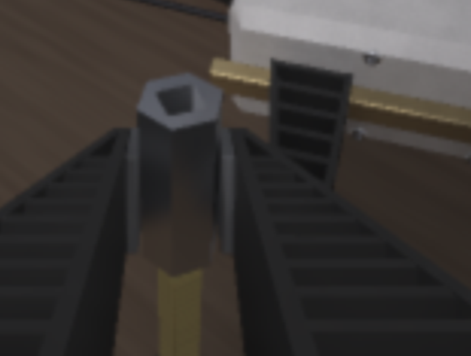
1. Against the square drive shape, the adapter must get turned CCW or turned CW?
CCW
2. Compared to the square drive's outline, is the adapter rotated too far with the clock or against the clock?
with
